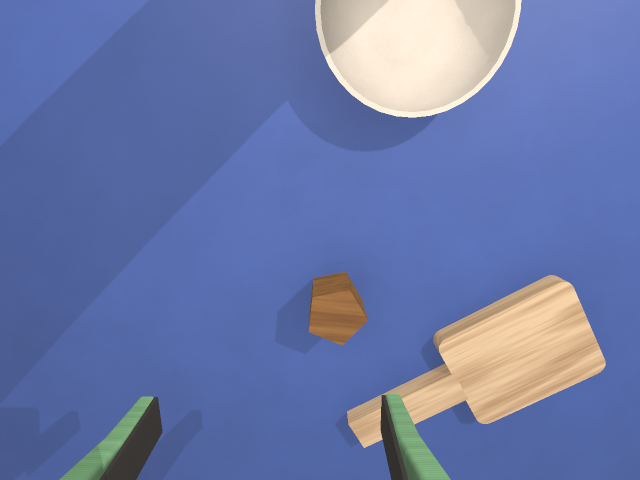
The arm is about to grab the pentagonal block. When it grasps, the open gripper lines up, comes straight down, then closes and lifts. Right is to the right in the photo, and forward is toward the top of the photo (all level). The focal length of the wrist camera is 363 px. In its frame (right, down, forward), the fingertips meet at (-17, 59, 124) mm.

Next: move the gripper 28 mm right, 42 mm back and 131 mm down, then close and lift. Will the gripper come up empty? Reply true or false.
true

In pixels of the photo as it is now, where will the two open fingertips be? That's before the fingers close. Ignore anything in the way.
(283, 334) and (387, 333)
